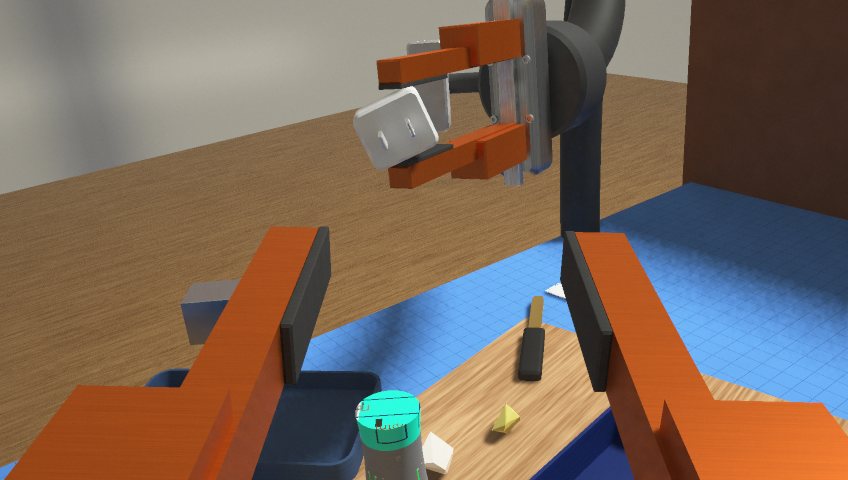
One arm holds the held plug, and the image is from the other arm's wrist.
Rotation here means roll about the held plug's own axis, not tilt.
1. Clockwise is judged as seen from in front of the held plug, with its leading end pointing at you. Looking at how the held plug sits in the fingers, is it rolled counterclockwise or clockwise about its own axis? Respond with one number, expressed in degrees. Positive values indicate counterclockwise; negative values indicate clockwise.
20.0

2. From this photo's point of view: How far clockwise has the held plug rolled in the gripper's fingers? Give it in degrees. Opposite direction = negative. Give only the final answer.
-20.0
